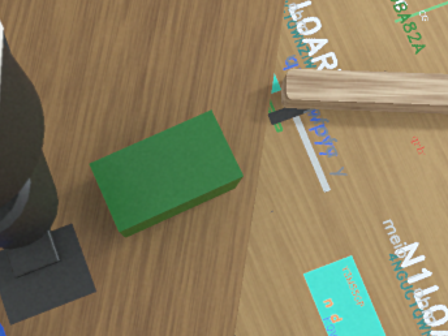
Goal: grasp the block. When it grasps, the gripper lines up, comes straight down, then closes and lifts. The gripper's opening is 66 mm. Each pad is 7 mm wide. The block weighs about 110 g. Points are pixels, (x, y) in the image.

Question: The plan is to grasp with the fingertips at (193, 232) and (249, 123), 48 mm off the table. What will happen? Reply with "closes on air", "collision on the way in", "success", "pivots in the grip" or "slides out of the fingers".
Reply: closes on air
